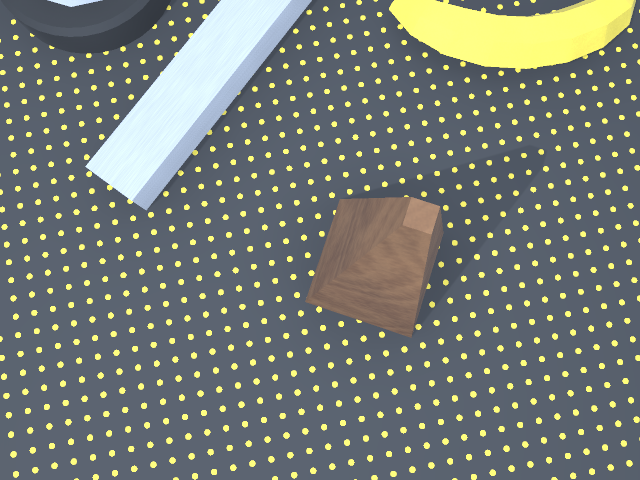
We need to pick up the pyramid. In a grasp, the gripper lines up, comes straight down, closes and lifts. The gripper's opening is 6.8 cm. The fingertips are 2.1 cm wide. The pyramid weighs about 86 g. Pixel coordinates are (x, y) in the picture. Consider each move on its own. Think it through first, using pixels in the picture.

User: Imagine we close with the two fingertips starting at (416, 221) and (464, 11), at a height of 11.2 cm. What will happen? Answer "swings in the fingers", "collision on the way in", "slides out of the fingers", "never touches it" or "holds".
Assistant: Way in: a finger hits the pyramid at (431, 234).
Answer: collision on the way in

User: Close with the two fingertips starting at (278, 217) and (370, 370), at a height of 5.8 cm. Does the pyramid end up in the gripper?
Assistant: Way in: clear.
The fingers overlap it by 1.4 cm from their tips.
They meet a corner or a slope.
That's too steep for friction to hold.
Answer: No

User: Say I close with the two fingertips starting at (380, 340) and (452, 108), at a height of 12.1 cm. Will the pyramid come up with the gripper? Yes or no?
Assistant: Way in: clear.
The fingers overlap it by 0.7 cm from their tips.
Width at the pads: 0.9 cm
Once gripped, the pads press on it about 10° from head-on.
Weight: about 86 g
Center of mass: (383, 257), 0.0 cm horizontally from the middle of where it's gripped
The pads can hold that.
Answer: Yes

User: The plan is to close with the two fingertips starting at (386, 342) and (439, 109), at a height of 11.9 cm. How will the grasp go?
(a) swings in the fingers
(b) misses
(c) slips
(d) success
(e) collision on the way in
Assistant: Way in: clear.
The fingers overlap it by 0.9 cm from their tips.
Width at the pads: 1.1 cm
Once gripped, the pads press on it about 10° from head-on.
Weight: about 86 g
Center of mass: (383, 257), 0.0 cm horizontally from the middle of where it's gripped
The pads can hold that.
Answer: d

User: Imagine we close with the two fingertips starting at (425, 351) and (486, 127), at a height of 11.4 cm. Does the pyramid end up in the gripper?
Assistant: Way in: clear.
The fingers overlap it by 1.4 cm from their tips.
Width at the pads: 1.2 cm
Once gripped, the pads press on it about 10° from head-on.
Weight: about 86 g
Center of mass: (383, 257), 0.5 cm horizontally from the middle of where it's gripped
The pads can hold that.
Answer: Yes.
